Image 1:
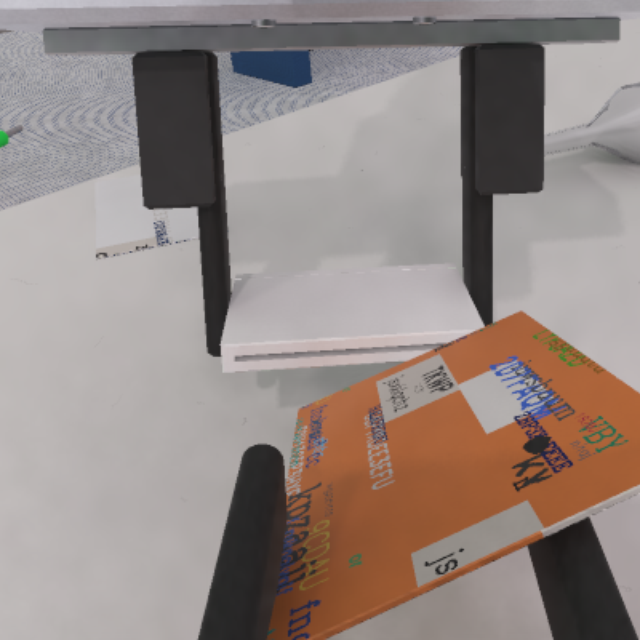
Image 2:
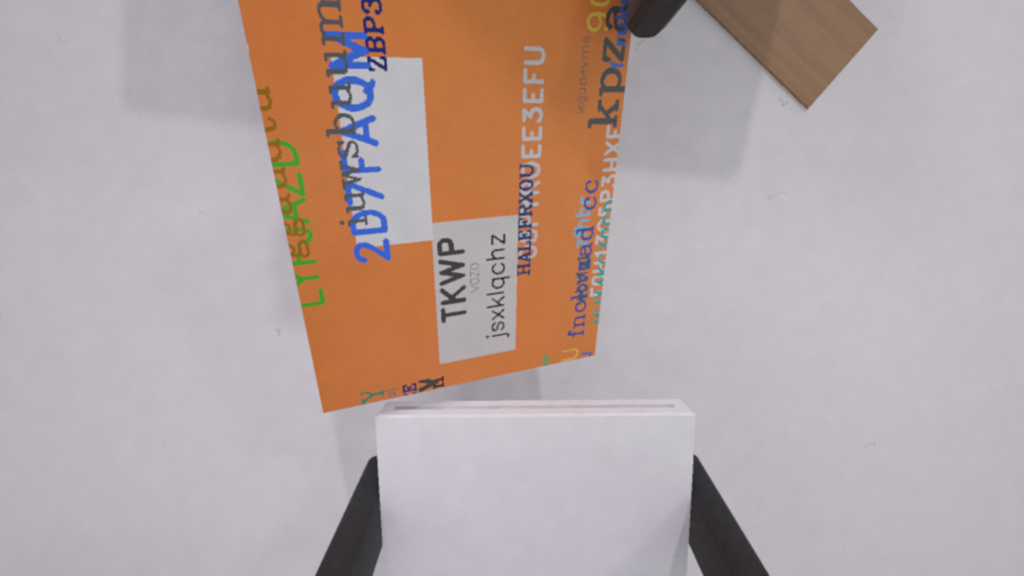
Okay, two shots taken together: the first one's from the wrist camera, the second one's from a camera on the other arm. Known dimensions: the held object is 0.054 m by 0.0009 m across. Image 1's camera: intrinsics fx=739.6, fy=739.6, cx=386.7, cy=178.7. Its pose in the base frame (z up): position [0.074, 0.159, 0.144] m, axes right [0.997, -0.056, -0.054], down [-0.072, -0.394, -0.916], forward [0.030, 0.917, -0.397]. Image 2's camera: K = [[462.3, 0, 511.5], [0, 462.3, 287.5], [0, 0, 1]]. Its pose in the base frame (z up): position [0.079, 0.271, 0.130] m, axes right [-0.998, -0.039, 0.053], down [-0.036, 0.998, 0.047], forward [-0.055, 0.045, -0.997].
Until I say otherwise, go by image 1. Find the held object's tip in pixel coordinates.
x=411, y=360

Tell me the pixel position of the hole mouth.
x=355, y=351

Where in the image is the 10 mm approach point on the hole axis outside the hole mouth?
x=358, y=375

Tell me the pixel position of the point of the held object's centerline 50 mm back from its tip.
x=445, y=439

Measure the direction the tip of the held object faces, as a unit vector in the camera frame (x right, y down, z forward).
[-0.07, 0.00, 1.00]

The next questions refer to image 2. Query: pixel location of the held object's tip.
x=471, y=380

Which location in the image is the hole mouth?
x=534, y=406

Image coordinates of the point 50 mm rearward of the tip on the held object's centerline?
x=464, y=104

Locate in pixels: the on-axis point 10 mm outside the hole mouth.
x=534, y=357

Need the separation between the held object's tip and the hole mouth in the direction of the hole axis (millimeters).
5.4 mm

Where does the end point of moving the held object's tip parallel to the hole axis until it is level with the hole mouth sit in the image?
x=472, y=407

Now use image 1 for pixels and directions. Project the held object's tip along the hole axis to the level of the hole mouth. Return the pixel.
x=408, y=348

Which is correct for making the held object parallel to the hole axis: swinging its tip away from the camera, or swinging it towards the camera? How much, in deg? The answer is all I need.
Towards, 17°

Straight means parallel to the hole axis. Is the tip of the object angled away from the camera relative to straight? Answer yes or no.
yes

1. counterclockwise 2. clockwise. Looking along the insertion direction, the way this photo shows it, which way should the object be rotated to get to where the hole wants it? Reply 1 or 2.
2

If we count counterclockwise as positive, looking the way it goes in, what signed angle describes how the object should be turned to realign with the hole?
-21°

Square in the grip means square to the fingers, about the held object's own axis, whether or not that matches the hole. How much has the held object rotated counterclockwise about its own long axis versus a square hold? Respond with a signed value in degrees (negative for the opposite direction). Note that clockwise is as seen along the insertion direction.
+22

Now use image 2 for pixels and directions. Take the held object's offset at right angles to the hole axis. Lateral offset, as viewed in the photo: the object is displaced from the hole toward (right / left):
Left
